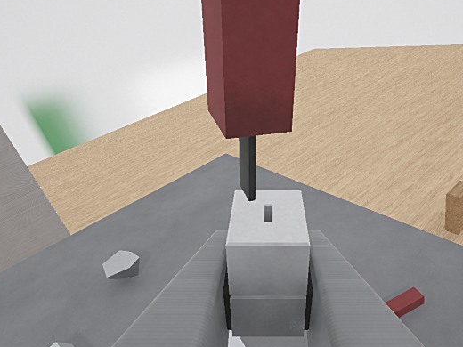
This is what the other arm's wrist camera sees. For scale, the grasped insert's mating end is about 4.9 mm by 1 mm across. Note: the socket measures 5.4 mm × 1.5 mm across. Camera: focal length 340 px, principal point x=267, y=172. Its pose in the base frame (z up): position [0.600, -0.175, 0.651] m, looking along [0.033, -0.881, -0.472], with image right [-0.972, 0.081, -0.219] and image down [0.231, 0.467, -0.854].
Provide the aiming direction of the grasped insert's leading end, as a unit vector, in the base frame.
[0.24, -0.01, -0.97]

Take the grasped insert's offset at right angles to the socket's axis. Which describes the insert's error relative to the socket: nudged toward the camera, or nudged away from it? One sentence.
It's nudged toward the camera.

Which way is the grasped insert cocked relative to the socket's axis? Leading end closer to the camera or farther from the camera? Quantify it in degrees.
farther, 1 degree

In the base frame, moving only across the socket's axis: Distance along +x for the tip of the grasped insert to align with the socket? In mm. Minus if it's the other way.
-3.7

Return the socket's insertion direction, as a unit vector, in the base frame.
[0.22, 0.00, -0.98]

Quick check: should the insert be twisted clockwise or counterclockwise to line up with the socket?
clockwise

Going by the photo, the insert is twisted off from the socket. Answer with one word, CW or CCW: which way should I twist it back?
CW

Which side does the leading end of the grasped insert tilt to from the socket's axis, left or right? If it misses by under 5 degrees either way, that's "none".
none

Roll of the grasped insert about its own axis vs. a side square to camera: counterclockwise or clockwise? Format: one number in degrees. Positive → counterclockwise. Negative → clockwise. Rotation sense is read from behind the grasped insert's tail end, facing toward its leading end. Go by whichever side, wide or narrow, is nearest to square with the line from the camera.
16

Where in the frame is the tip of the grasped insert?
x=247, y=192

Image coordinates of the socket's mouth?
x=267, y=212

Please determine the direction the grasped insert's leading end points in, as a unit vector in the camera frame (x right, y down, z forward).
[-0.02, 0.88, 0.48]

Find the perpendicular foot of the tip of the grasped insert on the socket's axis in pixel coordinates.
x=267, y=158

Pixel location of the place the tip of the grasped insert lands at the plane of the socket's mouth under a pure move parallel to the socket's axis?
x=249, y=253

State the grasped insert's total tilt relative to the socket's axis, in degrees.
2 degrees
